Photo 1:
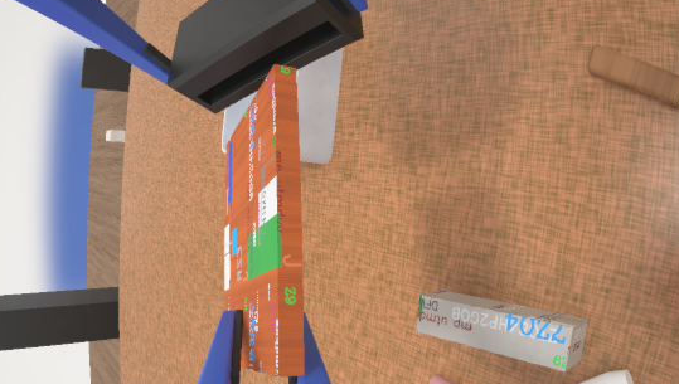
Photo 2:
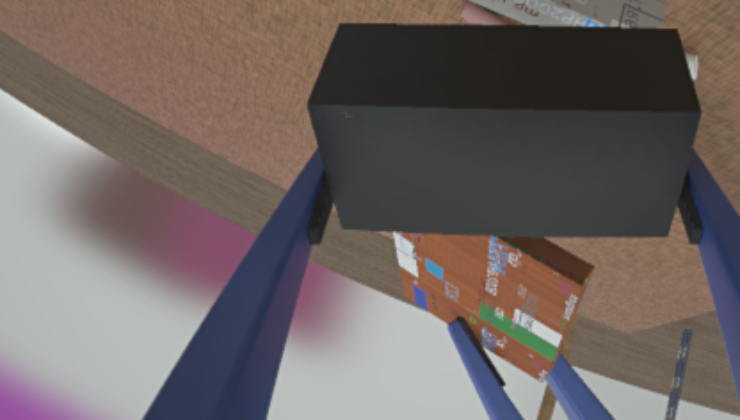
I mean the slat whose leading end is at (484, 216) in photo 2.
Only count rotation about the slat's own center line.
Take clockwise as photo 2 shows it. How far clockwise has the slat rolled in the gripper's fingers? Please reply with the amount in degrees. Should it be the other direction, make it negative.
-17
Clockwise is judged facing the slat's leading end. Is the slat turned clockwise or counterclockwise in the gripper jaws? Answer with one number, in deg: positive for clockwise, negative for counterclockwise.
-17
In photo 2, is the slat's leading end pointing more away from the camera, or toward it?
toward
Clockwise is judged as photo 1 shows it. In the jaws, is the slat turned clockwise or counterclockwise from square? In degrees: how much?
clockwise, 17°
